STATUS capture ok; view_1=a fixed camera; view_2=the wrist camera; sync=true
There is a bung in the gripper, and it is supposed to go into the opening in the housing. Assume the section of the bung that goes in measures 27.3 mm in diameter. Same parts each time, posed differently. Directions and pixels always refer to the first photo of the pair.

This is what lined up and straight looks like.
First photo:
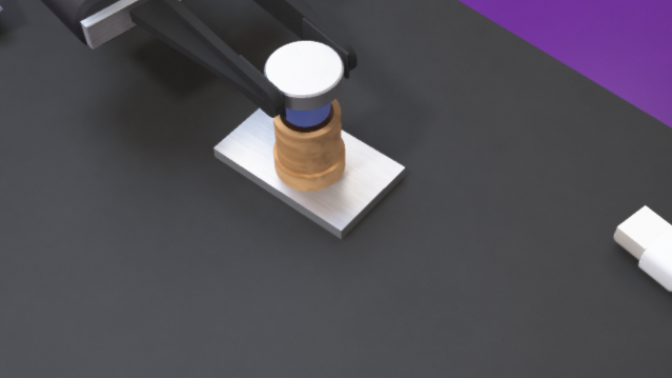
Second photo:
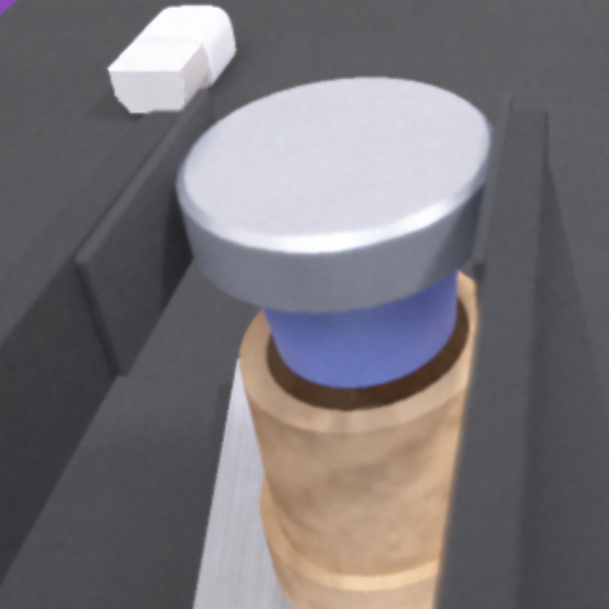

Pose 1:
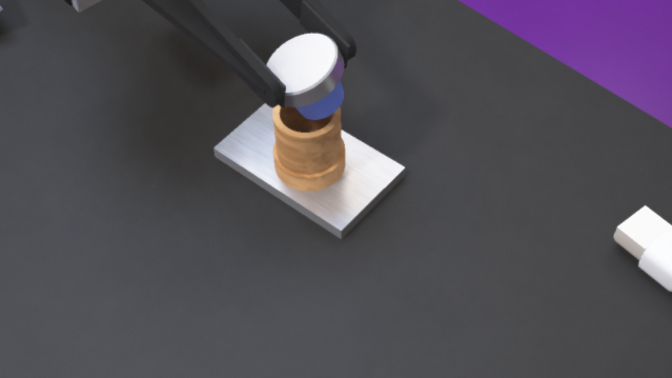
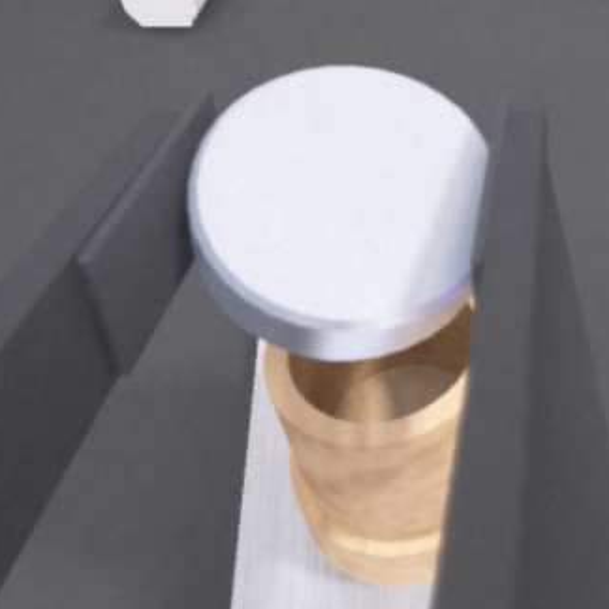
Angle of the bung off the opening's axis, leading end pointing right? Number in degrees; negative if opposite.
20

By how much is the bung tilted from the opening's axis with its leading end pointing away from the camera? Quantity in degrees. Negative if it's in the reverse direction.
1

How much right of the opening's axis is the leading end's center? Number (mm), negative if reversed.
8
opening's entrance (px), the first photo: [306, 112]
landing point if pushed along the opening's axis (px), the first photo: [322, 111]

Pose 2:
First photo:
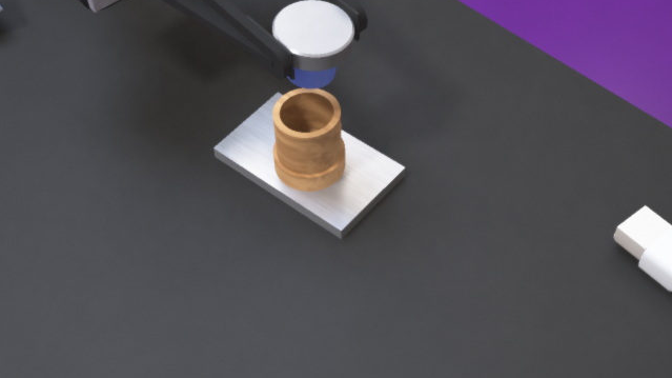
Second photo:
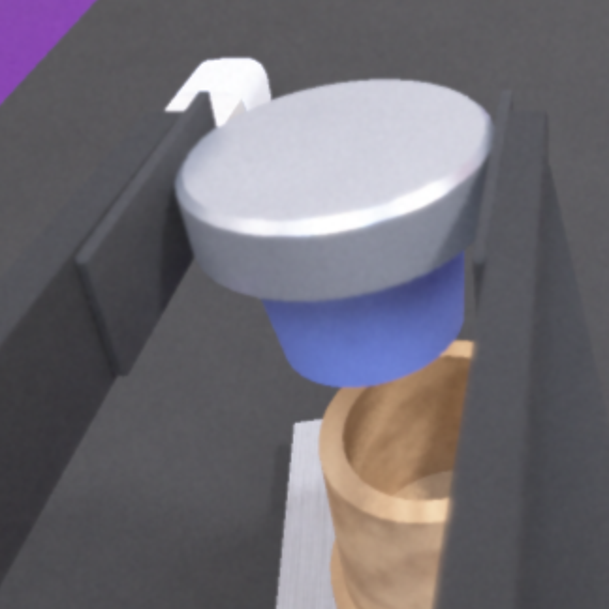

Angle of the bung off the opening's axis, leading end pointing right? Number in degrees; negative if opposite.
-5

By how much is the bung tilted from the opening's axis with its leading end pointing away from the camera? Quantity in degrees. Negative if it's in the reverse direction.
1

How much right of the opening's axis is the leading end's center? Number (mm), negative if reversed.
3
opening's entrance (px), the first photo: [306, 112]
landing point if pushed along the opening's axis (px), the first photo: [312, 103]

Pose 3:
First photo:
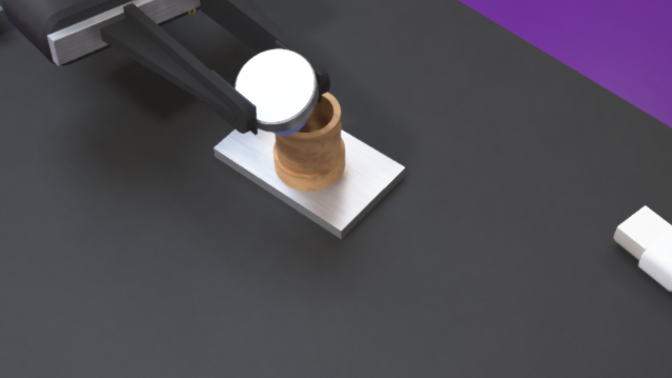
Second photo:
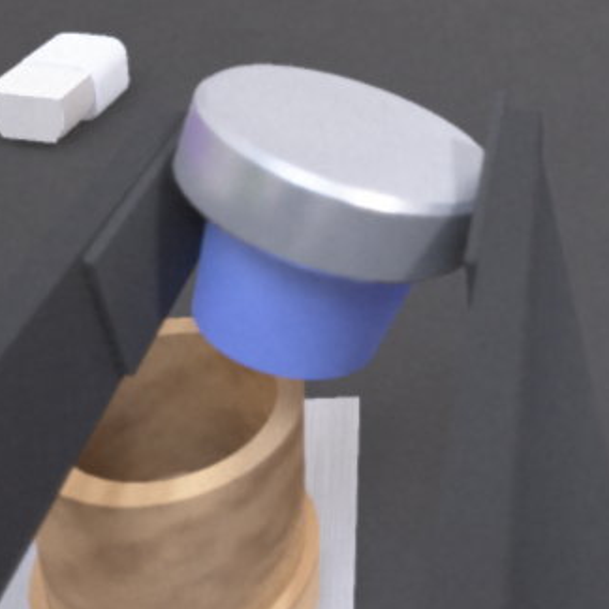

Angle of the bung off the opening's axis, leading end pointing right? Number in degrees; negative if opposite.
7

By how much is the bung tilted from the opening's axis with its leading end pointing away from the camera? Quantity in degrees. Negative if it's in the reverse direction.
17

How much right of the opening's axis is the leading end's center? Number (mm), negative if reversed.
-11
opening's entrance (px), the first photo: [306, 112]
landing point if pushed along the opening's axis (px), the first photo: [286, 130]

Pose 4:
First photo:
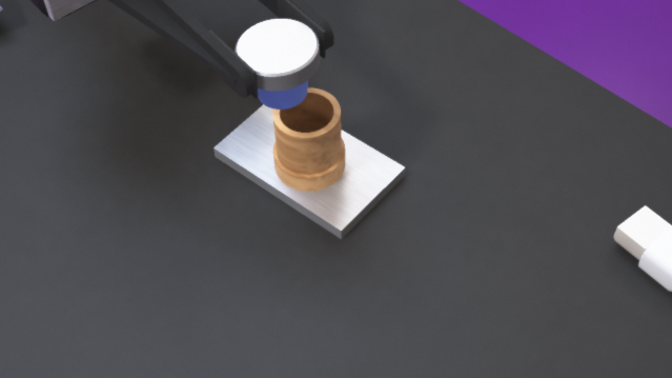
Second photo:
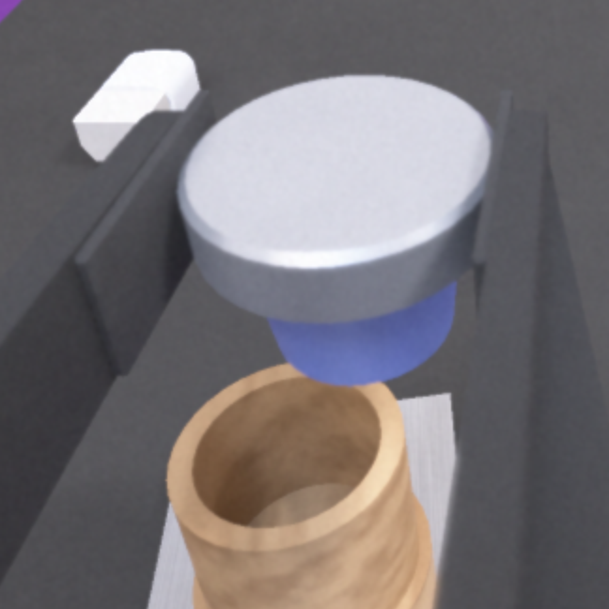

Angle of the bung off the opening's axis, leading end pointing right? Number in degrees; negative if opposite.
2

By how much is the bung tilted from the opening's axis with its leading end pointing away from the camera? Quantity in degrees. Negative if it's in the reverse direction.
-1

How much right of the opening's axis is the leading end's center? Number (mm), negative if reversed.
-11
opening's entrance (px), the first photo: [306, 112]
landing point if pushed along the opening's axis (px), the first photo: [286, 127]

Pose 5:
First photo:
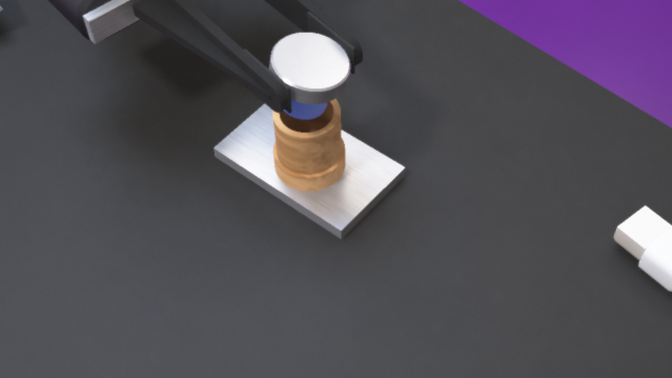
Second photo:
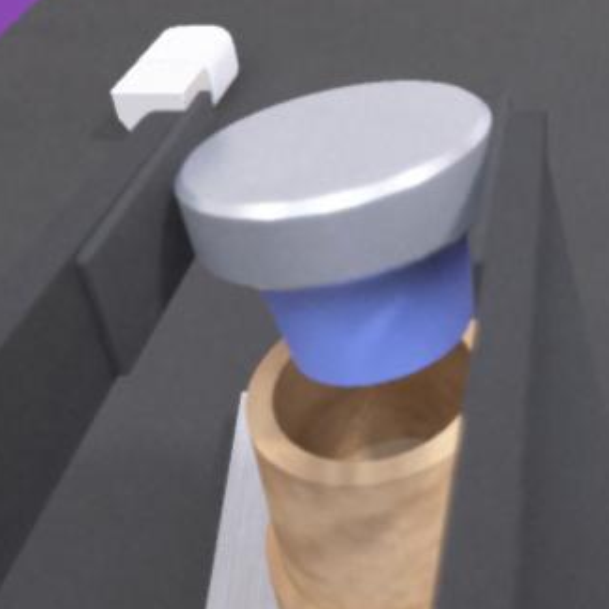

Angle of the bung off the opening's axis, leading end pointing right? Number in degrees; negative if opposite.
-11

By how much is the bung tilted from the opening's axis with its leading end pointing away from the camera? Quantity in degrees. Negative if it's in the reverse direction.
2

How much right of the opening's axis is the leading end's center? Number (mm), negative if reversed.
-2
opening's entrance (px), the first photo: [306, 112]
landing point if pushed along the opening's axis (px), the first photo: [303, 114]
